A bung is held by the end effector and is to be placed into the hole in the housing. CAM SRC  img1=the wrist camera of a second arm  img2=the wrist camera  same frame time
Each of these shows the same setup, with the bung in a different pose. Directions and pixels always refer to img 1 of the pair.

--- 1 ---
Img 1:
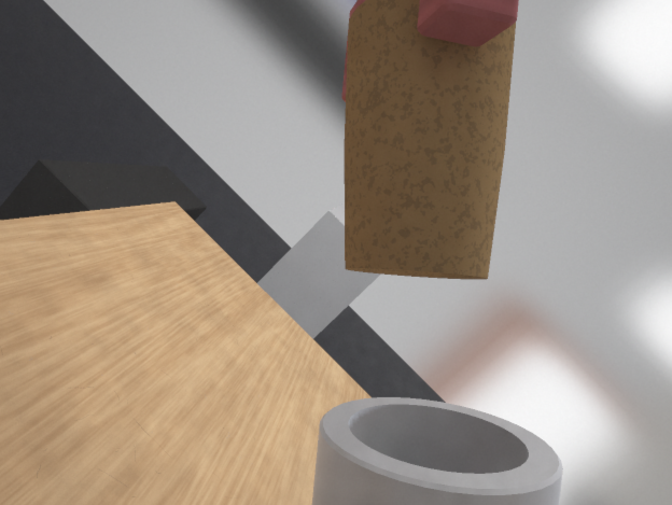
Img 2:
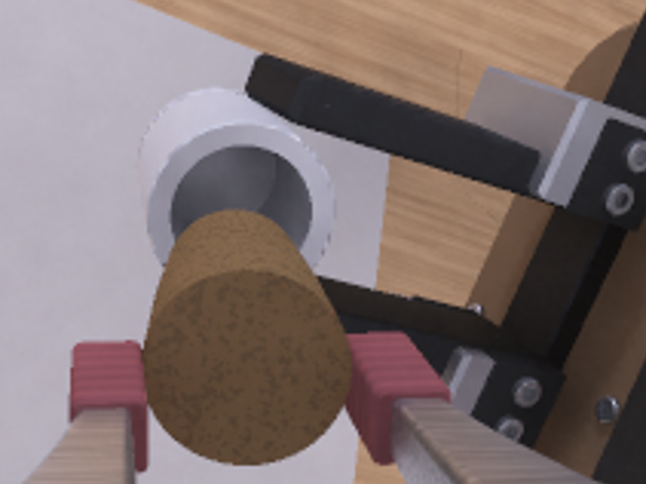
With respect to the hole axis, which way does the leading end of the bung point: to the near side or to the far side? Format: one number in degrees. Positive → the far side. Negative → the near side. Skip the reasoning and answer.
-5
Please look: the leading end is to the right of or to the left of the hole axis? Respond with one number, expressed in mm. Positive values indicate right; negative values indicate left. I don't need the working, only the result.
-4.3
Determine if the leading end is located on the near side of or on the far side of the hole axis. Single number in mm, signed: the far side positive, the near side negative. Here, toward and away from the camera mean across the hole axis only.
1.8
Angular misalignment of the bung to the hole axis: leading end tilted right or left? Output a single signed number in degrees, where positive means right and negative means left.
2
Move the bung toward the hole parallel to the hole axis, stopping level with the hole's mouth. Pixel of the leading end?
(400,422)

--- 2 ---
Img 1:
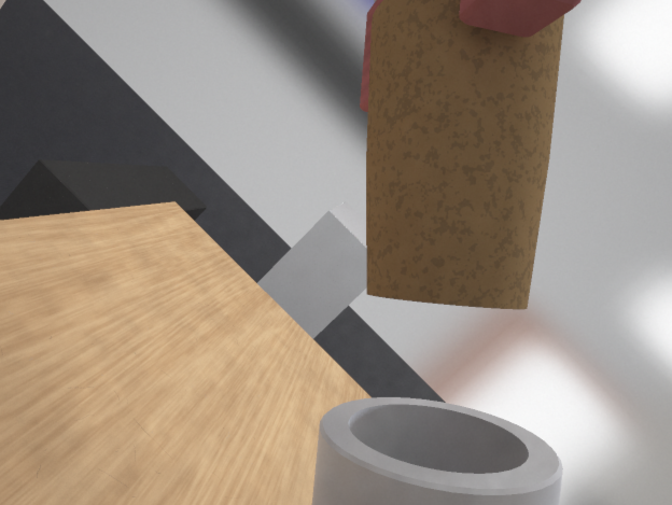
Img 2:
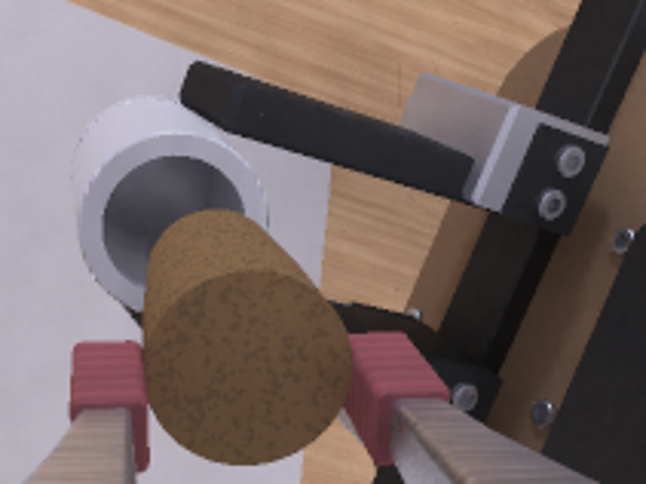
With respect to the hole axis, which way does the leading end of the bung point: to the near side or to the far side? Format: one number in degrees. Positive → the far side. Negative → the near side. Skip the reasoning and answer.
-3
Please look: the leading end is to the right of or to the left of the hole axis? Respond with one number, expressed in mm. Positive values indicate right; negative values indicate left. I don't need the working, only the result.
-0.4
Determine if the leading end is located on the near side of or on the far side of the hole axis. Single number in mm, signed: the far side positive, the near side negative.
-3.8
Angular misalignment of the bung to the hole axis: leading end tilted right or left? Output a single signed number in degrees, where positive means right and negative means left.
1
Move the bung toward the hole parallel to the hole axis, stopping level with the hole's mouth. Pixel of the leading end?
(430,443)

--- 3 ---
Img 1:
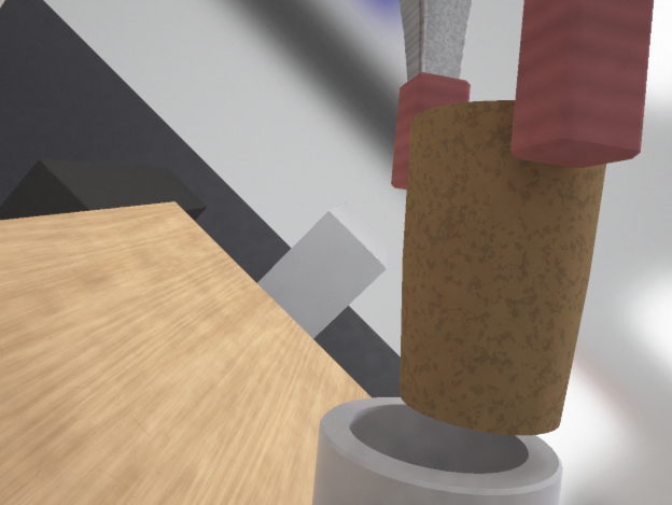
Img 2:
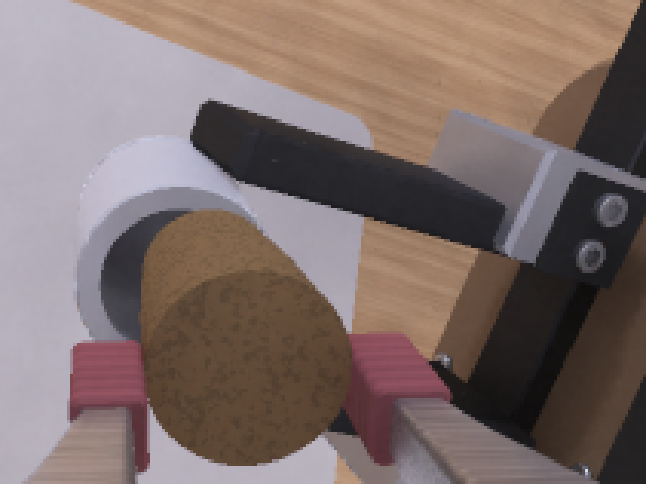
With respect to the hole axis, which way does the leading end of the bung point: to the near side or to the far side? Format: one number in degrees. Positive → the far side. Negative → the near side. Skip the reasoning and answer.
1
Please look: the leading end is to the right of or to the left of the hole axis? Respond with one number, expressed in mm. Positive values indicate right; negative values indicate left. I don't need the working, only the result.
4.4
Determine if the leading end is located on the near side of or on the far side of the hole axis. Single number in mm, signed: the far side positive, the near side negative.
-1.8
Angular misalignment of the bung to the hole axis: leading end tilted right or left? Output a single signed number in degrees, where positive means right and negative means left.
0
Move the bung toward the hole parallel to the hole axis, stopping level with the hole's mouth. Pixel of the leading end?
(472,445)

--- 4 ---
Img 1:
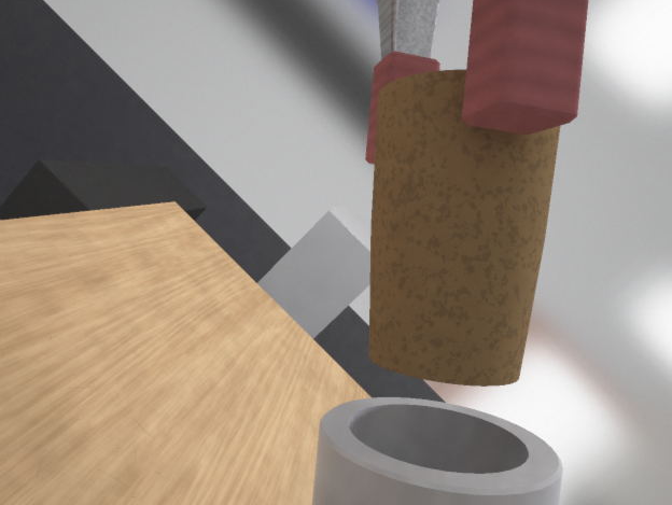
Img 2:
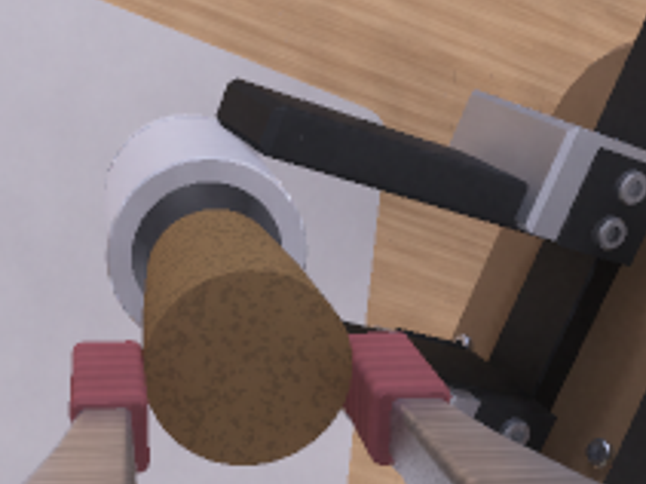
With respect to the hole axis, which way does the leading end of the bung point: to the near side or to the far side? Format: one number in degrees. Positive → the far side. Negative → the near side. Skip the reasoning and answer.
0
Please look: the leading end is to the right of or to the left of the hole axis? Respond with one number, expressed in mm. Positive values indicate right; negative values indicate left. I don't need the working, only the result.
0.0
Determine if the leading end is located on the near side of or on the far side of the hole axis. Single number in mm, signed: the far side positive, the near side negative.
0.0
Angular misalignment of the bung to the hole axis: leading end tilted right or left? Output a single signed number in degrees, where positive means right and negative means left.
0
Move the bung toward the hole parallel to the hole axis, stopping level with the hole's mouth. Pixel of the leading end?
(435,433)

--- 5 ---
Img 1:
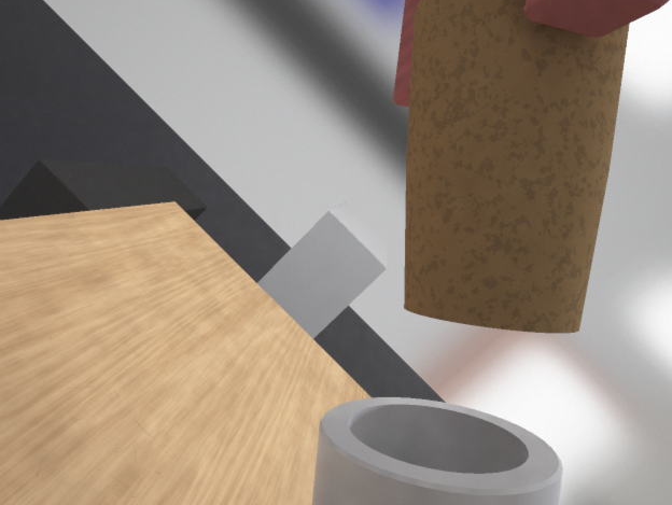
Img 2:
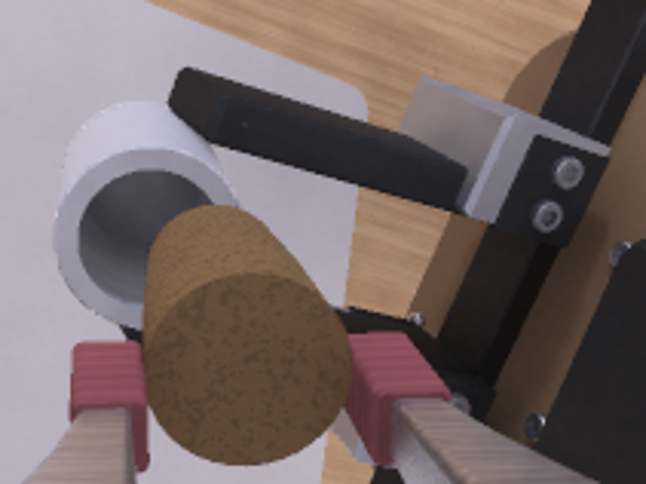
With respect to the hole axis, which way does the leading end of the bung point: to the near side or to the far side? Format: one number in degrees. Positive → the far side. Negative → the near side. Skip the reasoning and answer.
0
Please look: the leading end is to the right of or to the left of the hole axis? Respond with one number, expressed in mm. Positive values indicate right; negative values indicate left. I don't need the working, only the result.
4.4
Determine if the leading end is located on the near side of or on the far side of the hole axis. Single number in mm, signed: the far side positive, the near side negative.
-6.2
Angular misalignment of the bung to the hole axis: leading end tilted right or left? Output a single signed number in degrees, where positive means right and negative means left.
0
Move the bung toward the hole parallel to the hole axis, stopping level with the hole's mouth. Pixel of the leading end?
(473,460)
